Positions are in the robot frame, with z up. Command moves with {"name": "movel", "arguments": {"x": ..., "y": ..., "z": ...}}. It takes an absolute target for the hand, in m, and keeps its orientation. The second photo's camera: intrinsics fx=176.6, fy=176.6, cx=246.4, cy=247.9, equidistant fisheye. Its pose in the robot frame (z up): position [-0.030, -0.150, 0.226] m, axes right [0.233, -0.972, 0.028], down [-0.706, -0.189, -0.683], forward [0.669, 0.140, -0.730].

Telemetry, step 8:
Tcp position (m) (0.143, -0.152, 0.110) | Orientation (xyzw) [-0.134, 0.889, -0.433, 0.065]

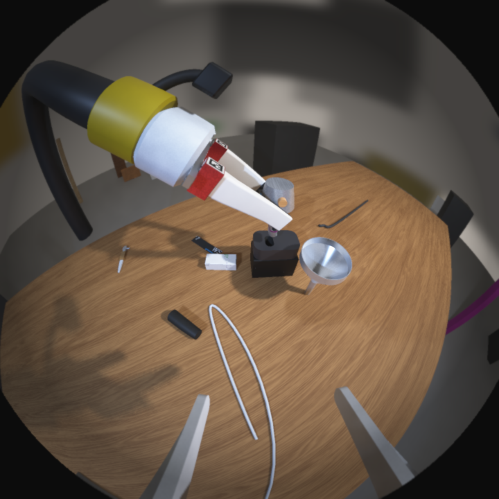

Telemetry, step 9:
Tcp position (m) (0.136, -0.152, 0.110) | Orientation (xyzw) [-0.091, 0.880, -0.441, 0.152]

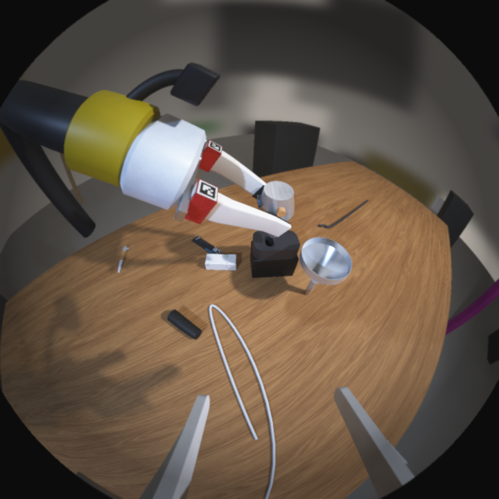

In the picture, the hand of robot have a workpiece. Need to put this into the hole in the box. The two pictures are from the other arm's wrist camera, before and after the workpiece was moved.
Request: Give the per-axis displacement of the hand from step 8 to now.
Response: (-0.007, 0.000, 0.000)
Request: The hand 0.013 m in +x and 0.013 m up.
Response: {"name": "movel", "arguments": {"x": 0.149, "y": -0.152, "z": 0.123}}
